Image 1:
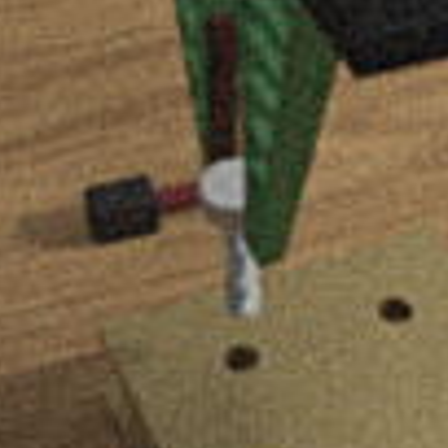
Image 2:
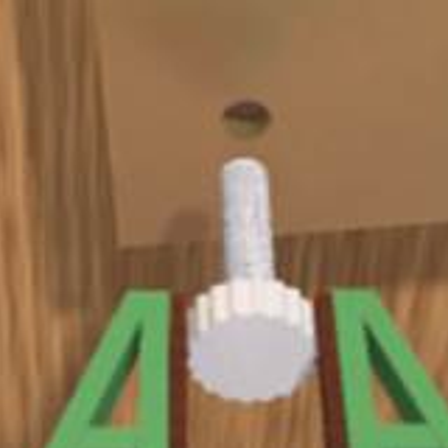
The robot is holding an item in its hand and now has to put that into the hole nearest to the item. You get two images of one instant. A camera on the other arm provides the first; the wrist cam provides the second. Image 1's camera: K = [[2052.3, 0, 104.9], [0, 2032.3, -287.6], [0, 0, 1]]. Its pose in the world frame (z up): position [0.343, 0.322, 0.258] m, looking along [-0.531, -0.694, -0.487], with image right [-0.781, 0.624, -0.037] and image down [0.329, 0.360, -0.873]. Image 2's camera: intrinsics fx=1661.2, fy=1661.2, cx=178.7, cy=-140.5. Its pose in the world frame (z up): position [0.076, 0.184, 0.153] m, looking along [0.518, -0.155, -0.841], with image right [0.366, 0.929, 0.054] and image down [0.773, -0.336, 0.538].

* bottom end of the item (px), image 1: (242, 308)
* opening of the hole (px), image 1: (241, 358)
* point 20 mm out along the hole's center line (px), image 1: (240, 262)
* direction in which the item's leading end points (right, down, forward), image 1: [0.05, 0.90, 0.44]
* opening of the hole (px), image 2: (245, 120)
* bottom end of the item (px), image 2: (243, 175)
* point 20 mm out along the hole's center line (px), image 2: (264, 257)
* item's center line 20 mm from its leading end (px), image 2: (250, 325)
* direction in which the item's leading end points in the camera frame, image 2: [0.00, -0.54, 0.84]
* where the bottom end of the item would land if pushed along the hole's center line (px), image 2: (235, 115)
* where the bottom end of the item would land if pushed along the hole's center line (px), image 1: (243, 351)
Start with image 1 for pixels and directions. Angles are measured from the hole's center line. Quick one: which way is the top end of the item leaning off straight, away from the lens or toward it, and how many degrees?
Away from the lens, 3°
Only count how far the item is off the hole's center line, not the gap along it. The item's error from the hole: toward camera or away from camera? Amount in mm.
Away from camera, 1.3 mm.
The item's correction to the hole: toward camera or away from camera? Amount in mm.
Toward camera, 1.3 mm.
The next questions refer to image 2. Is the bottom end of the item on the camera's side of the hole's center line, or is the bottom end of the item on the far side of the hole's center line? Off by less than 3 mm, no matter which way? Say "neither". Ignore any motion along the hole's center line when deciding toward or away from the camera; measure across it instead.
neither
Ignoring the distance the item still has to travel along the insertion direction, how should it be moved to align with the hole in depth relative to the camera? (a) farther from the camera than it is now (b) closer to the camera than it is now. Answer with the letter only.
a
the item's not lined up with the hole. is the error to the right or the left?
to the left
